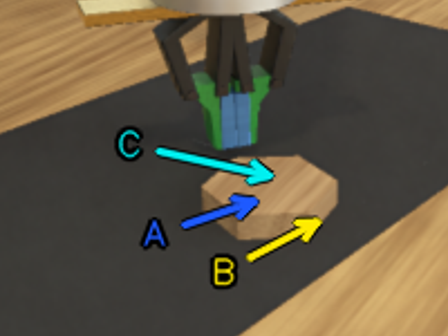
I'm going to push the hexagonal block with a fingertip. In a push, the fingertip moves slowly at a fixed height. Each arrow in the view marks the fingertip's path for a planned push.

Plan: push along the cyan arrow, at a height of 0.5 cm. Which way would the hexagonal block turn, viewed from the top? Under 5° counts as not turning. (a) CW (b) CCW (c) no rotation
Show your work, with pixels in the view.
The push goes from (159, 151) to (269, 175).
In the view, it goes mostly right.
The center of mass is at (270, 195).
The push's line passes above the center of mass.
Pushing right, above the center of mass, turns it clockwise.
Answer: a
